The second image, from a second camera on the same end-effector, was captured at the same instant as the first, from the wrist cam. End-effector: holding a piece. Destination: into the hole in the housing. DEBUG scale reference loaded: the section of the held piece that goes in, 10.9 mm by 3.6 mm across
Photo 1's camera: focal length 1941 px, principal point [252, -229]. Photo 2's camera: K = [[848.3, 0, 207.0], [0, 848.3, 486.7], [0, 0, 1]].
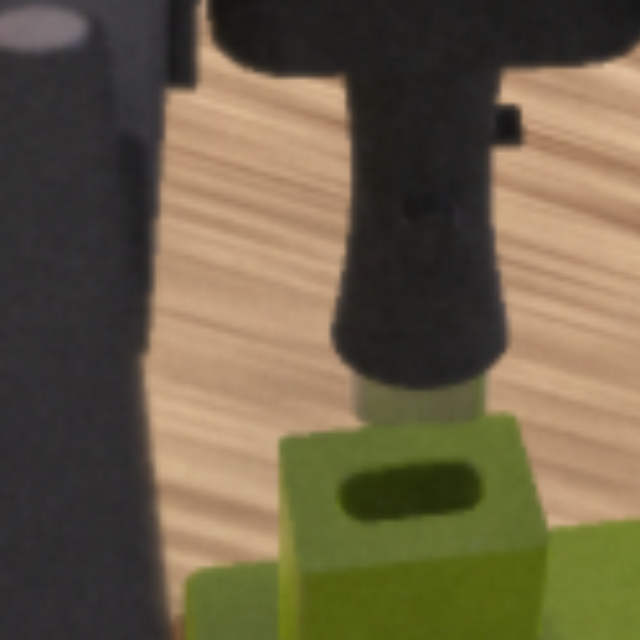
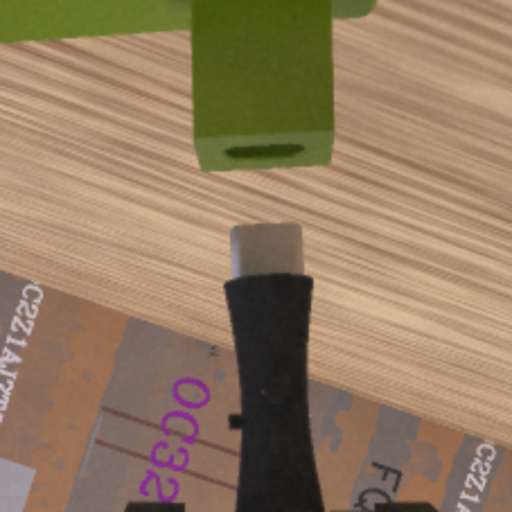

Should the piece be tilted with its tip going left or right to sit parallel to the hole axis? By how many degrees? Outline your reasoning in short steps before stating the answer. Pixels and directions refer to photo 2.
Tip at [265, 227]
30 mm back along its center line: [275, 427]
If it were straight, that would be at [269, 427]
The difference has a component of 5.8 px right
At about 6.73 px/mm, that's 5.8 / 6.73 = 0.9 mm
Its rear end leans asin(0.9 / 30) = 2° that way, so its tip points left
So: 2 degrees right
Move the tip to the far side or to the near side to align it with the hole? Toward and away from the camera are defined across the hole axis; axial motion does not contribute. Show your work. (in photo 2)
Photo 2: tip at [265, 227], hole at [264, 152]
Photo 1: tip at [419, 406], hole at [411, 489]
Let g be the gap along the axis, d the offset away from photo 2's camera, and s the offset to the right in photo 2
s ≈ 0.0 mm
In photo 2 it looks 10.4 mm out along the axis: 0.93 g + 0.37 d = 10.4
In photo 1 it looks 6.1 mm out along the axis: 0.62 g + 0.77 d - 0.16 s = 6.1
Solving: g = 11.8 mm, d = -1.6 mm
So: far side
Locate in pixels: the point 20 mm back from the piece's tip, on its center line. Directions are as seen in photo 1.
[420, 221]
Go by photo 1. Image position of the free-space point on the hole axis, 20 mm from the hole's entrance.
[419, 316]
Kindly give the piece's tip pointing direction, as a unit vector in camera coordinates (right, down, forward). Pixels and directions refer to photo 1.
[0.04, 0.84, 0.54]
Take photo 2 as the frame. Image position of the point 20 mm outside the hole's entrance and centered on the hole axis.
[267, 284]
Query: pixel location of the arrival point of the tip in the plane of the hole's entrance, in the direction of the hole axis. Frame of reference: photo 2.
[264, 148]
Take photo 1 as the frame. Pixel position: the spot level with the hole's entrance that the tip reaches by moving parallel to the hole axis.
[414, 504]
